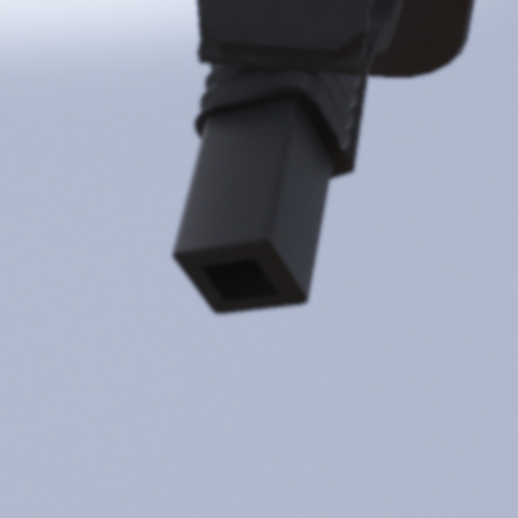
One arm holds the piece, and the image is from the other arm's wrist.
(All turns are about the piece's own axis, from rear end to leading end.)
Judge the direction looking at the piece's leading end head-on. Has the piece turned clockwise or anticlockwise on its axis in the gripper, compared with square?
anticlockwise
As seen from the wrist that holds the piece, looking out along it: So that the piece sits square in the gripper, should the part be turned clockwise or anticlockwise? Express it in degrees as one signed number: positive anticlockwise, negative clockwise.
23.6
